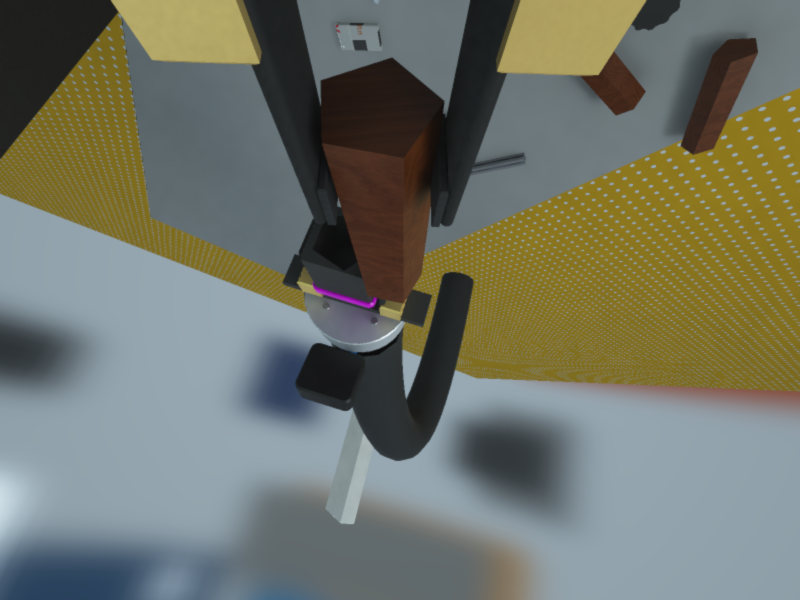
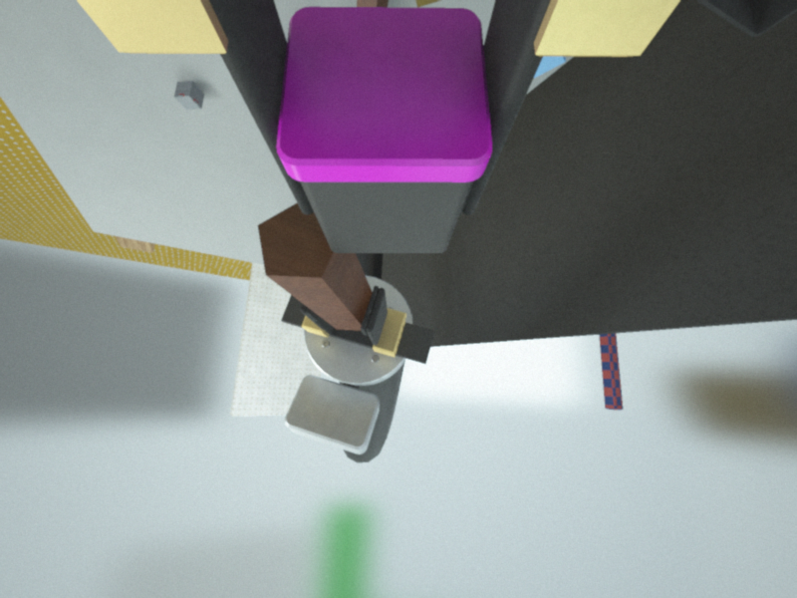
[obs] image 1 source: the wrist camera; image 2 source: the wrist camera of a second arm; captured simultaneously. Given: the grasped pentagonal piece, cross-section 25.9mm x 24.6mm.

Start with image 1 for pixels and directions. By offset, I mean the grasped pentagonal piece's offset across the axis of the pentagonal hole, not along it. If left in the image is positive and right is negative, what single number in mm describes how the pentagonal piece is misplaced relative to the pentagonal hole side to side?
-19 mm

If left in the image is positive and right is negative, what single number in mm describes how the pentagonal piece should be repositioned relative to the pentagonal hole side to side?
+19 mm

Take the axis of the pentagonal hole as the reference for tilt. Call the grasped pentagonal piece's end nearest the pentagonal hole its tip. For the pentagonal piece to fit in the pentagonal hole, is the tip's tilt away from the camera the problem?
No

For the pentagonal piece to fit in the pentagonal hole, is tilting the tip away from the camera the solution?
Yes

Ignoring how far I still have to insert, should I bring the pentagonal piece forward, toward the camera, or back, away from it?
I should bring it back.

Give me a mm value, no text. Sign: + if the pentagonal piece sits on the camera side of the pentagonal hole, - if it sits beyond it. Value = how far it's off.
21

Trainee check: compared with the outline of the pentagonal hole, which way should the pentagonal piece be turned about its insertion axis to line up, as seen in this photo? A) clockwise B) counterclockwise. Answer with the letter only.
A

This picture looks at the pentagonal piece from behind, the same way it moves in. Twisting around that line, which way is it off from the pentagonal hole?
Counterclockwise.

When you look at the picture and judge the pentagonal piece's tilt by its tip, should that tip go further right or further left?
The tip should go further left.

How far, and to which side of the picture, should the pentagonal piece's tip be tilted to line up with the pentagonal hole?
3° to the left
